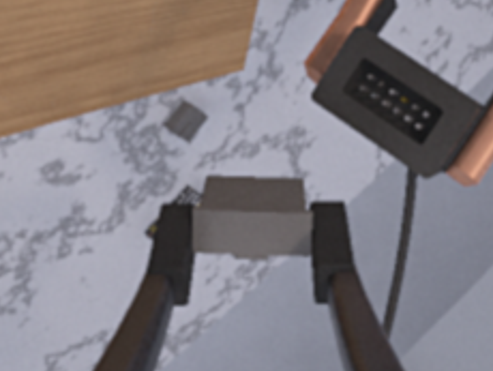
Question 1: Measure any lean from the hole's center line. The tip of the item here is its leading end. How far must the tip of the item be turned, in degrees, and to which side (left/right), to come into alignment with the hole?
18 degrees, right
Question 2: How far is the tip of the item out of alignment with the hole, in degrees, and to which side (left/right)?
18 degrees, left
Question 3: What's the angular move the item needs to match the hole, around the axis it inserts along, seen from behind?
29 degrees clockwise
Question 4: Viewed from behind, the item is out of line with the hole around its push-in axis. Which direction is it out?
Counterclockwise
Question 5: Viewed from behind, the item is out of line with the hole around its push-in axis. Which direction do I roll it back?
Clockwise
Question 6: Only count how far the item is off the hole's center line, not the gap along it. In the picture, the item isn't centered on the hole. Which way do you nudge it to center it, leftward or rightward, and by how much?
Rightward, 28.0 mm
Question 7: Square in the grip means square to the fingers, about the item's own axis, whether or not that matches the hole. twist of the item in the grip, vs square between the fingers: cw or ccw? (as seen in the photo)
cw
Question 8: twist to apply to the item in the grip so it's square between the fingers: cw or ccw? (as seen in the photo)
ccw
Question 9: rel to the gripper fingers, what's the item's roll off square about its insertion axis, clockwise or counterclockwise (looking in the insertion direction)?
clockwise
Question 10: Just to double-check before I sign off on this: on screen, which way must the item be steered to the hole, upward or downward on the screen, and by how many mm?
Upward, 20.1 mm
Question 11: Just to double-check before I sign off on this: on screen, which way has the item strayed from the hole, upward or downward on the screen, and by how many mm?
Downward, 20.1 mm
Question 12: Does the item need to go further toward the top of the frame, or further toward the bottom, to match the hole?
Further toward the top
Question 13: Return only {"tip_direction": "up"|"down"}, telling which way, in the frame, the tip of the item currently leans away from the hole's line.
{"tip_direction": "up"}
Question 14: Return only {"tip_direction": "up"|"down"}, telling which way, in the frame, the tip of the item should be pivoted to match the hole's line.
{"tip_direction": "down"}
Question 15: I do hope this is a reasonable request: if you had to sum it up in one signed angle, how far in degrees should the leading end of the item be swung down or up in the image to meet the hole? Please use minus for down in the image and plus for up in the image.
-17°
